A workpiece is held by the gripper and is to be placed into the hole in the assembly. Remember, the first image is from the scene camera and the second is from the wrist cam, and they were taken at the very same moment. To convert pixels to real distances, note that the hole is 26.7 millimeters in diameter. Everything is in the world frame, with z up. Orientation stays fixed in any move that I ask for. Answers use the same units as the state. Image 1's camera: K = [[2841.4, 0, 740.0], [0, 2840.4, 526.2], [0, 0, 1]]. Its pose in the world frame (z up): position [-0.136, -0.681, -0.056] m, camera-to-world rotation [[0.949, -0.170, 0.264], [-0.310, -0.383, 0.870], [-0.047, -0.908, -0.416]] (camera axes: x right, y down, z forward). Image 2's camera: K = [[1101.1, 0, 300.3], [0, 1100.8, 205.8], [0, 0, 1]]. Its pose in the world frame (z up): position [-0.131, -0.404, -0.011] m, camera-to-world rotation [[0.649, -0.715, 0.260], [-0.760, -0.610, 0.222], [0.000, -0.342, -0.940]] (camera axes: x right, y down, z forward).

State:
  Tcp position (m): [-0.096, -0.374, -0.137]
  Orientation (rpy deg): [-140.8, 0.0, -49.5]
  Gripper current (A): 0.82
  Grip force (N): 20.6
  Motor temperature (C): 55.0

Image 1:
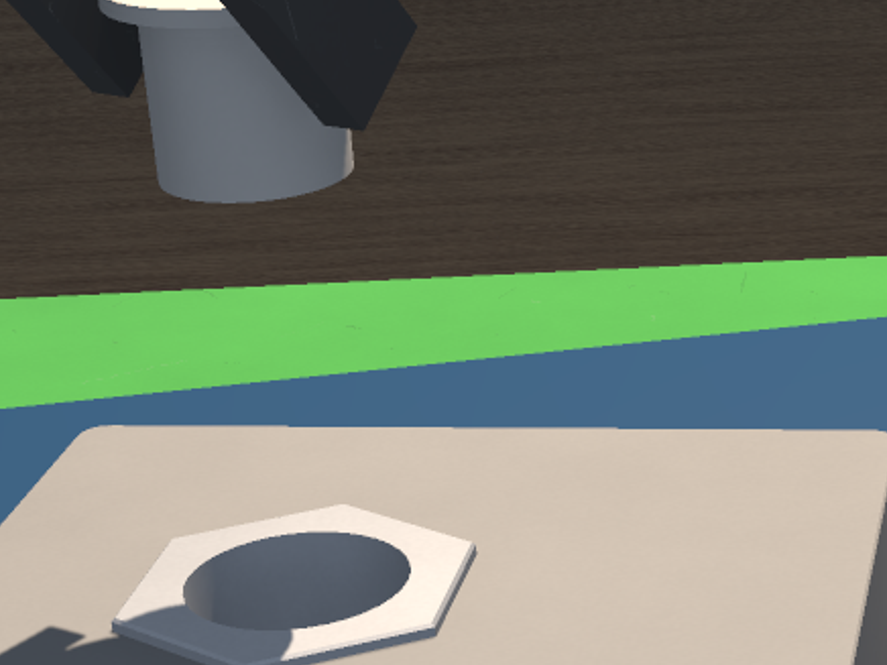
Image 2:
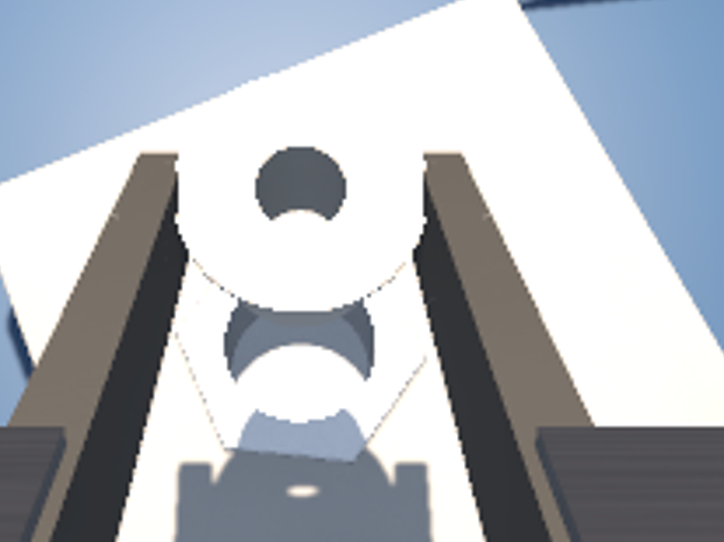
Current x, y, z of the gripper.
[-0.096, -0.374, -0.137]
